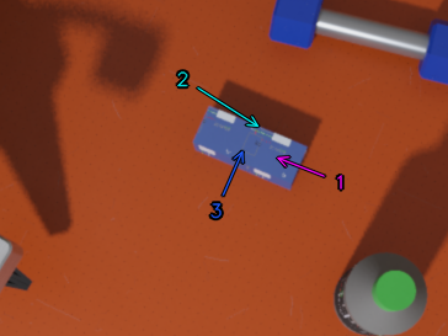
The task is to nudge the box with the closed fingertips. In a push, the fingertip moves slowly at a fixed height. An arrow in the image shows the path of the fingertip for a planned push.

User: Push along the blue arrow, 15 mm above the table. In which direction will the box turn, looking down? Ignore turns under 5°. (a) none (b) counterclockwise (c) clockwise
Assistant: c
